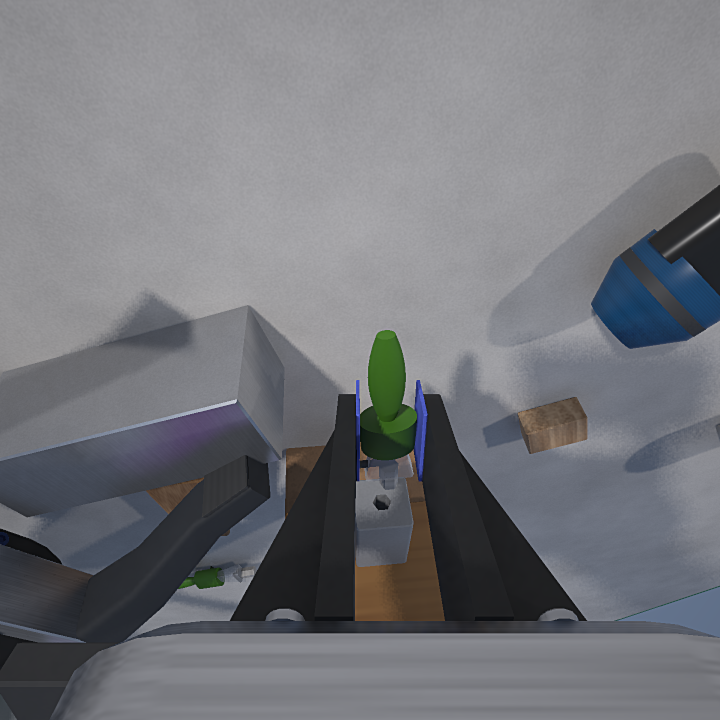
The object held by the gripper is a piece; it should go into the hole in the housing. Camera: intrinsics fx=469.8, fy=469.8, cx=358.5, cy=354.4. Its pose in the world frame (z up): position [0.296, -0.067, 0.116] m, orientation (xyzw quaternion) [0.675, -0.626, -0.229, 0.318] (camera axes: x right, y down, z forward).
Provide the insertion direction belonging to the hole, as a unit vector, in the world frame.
[-0.99, -0.11, 0.00]
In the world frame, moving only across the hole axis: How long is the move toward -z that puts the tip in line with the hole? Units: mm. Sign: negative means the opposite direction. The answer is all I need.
-2.2
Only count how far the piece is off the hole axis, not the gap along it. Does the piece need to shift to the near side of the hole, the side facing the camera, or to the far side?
near
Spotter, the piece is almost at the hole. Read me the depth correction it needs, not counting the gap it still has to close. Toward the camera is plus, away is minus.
+2.6 mm
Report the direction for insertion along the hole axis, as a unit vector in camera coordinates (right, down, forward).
[0.00, 0.70, 0.72]
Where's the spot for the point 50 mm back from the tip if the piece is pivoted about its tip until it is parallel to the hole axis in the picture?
(398, 376)
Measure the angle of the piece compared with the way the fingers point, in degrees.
70 deg
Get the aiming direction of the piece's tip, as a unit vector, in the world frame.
[-0.99, -0.17, -0.02]
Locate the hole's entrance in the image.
(381, 502)
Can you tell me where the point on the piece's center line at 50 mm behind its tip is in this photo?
(386, 381)
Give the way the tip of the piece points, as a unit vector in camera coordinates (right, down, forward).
[0.06, 0.68, 0.73]
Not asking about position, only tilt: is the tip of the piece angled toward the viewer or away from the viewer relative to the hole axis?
Away
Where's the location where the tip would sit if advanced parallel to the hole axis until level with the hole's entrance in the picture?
(387, 495)
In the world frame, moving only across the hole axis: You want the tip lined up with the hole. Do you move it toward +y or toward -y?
+y
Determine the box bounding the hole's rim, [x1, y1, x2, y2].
[373, 494, 390, 510]
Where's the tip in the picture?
(388, 482)
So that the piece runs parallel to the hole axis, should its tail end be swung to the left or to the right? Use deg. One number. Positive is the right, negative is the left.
+3
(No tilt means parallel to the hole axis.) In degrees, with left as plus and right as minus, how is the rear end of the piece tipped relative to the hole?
+3°
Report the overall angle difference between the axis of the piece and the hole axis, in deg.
3 deg
